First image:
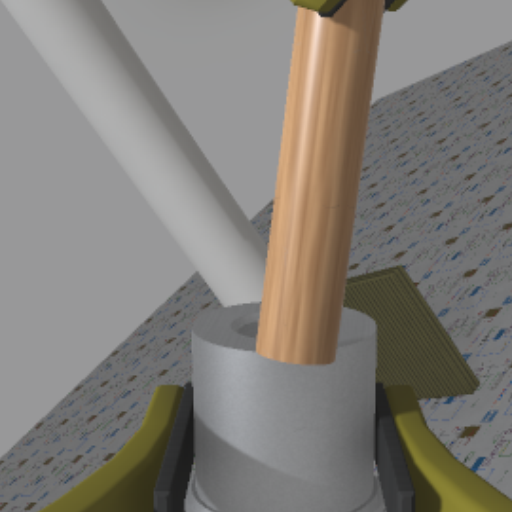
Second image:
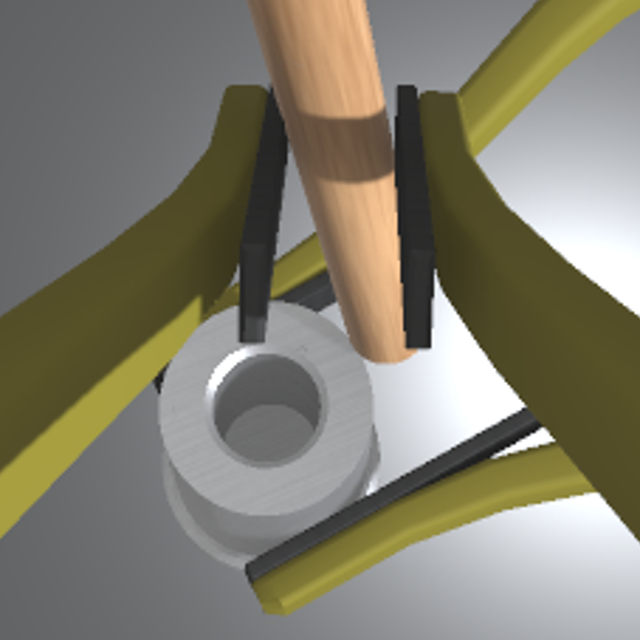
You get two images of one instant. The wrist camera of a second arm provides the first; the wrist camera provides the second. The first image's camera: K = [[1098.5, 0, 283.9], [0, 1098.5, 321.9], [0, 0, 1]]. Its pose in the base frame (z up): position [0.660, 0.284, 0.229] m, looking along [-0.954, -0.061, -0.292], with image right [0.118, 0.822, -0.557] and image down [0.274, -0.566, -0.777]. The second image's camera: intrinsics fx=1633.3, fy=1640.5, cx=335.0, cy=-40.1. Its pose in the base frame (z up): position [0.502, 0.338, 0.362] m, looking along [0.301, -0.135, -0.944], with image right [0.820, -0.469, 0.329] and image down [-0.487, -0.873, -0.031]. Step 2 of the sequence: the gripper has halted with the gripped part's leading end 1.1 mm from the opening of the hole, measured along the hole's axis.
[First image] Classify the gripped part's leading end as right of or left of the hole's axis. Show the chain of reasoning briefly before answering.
Tip at [295, 354], hole at [284, 324]
Gap along the axis ≈ 1.1 mm
Pushed straight in, it lands at [295, 363]
Its miss has a component of 11.3 px right
Scale that way ≈ 8.27 px/mm
Offset = 11.3 / 8.27 = 1.4 mm
Answer: right

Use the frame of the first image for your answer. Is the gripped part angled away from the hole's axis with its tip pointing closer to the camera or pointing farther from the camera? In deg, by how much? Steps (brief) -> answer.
If it were straight, the gripped part would be seen about 72° from end-on
It's seen about 77° from end-on
Its tail end leans 77 - 72 = 5° farther from the camera, so its tip points closer to the camera
Answer: closer, 5°

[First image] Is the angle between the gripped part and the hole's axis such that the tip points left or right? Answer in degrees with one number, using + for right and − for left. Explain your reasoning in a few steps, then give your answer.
Tip at [295, 354]
30 mm back along its center line: [330, 86]
If it were straight, that would be at [295, 85]
The difference has a component of 35.8 px right
At about 9.33 px/mm, that's 35.8 / 9.33 = 3.8 mm
Its tail end leans asin(3.8 / 30) = 7° that way, so its tip points left
Answer: -7

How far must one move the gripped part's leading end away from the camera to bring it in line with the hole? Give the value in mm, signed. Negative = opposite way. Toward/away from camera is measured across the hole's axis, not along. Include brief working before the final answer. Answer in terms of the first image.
The first image: tip at [295, 354], hole at [284, 324]
The second image: tip at [387, 325], hole at [266, 404]
Let g be the gap along the axis, d the offset away from the first image's camera, and s the offset to the right in the first image
s ≈ 1.4 mm
In the first image it looks -3.4 mm out along the axis: 0.96 g + 0.28 d = -3.4
In the second image it looks 14.3 mm across the axis (right is positive): -0.93 d - 0.37 s = 14.3
Solving: g = 1.1 mm, d = -15.9 mm
Answer: +15.9
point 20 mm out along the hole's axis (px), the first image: [283, 168]
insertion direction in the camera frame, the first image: [0.00, 0.96, 0.28]
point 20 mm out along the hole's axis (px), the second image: [261, 348]
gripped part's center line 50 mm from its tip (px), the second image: [331, 101]
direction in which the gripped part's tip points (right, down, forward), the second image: [0.12, 0.57, 0.81]
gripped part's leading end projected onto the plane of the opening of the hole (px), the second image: [387, 328]

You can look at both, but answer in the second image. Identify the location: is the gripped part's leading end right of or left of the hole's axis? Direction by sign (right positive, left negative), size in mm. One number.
+13.2

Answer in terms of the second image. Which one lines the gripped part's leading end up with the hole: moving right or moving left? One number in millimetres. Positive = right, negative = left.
-13.2
